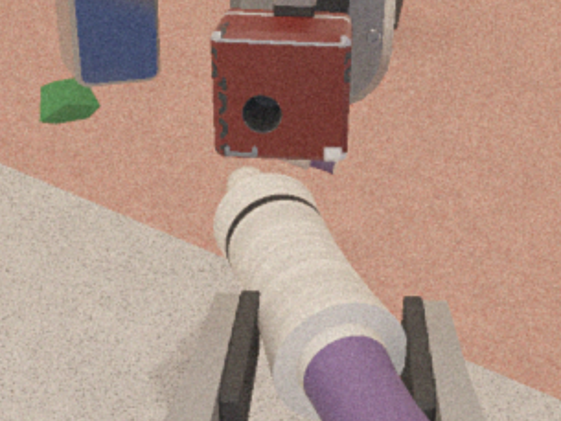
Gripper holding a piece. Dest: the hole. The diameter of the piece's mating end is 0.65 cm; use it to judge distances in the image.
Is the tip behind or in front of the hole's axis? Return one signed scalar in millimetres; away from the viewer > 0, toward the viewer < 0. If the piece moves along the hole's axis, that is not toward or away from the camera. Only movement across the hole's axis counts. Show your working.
Tip at (245,182), hole at (261,114)
Gap along the axis ≈ 28.4 mm
Pushed straight in, it lands at (261,121)
Its miss has a component of 6.9 px away from the viewer
Scale that way ≈ 4.8 px/mm
Offset = 6.9 / 4.8 = 1.4 mm
=> 1.4
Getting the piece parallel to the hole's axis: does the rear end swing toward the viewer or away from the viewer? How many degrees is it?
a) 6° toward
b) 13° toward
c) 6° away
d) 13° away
c
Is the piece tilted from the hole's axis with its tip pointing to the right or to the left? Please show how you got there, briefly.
Tip at (245,182)
50 mm back along its center line: (338,356)
If it were straight, that would be at (193,372)
The difference has a component of 135.4 px to the right
At about 8.93 px/mm, that's 135.4 / 8.93 = 15.2 mm
Its rear end leans asin(15.2 / 50) = 18° that way, so its tip points to the left
=> Left
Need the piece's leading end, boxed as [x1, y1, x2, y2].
[228, 166, 261, 197]
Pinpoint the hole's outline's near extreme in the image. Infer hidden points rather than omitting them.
(266,96)
